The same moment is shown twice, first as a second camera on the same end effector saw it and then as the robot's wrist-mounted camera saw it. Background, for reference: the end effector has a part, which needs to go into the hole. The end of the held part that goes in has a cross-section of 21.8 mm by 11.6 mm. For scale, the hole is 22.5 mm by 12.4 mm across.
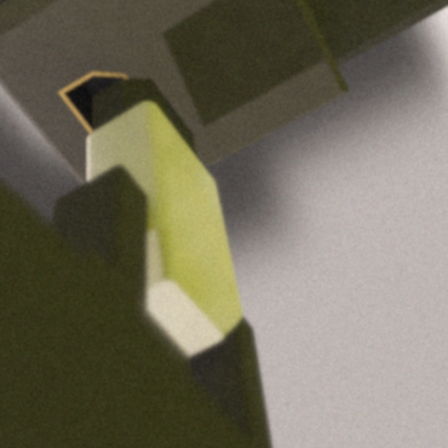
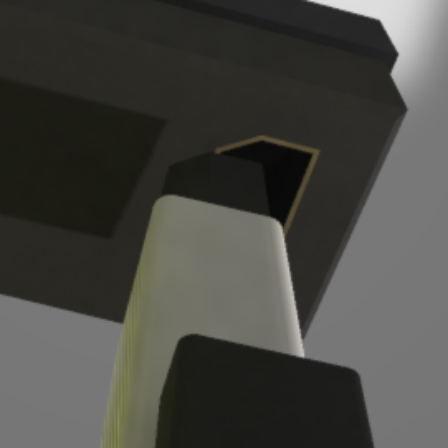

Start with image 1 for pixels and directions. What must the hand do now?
Tilt the part's rear end 3 degrees left and 4 degrees closer to the camera, pivoting on its tip. Move the part 6 mm left and 4 mm farther from the camera. Then push it straight in.
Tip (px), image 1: [148, 121]
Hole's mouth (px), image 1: [119, 120]
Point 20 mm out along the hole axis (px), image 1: [117, 170]
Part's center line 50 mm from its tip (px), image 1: [168, 295]
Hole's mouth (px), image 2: [246, 207]
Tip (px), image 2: [198, 223]
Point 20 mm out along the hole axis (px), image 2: [251, 306]
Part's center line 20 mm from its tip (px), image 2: [195, 322]
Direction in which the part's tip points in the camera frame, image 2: [0.05, -0.34, 0.94]
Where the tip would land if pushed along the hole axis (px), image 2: [200, 194]
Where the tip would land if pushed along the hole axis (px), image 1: [148, 105]
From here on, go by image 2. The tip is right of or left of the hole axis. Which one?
Left
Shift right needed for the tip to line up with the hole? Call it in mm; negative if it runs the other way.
7
